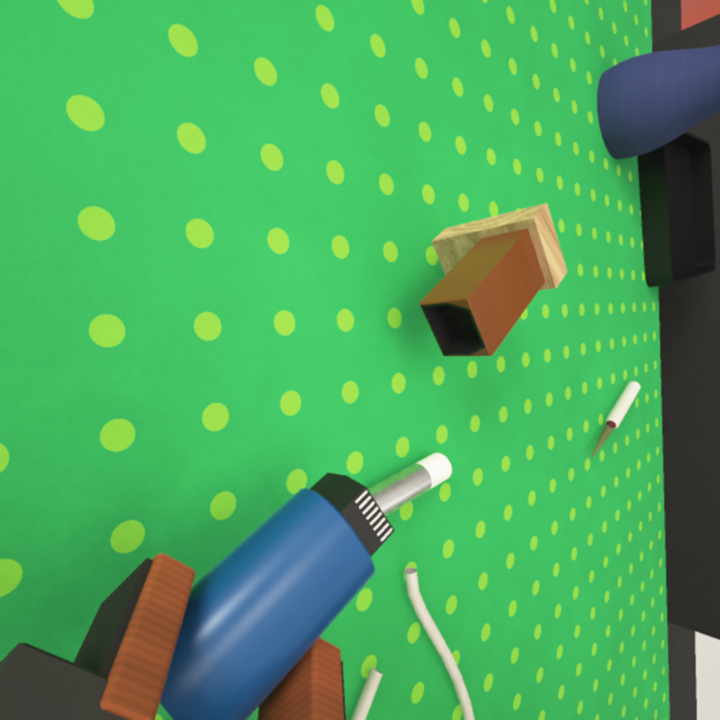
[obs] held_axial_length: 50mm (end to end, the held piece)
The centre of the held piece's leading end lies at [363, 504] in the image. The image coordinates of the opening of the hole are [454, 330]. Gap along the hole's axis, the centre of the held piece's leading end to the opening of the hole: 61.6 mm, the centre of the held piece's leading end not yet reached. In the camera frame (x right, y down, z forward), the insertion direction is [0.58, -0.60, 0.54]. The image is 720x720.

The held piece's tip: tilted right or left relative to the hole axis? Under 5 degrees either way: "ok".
right

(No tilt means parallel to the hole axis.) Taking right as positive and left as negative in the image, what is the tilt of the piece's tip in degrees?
7°

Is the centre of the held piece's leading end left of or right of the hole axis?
right

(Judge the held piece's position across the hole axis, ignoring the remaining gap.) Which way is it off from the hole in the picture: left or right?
Right

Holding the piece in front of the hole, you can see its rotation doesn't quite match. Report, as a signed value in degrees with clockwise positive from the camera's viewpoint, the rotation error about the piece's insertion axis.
-13 degrees

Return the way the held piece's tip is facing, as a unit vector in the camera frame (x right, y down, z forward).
[0.68, -0.53, 0.50]

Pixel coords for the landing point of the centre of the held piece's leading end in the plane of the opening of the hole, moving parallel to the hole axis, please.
[482, 345]

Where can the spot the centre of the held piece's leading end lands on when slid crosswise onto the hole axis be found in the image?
[329, 479]
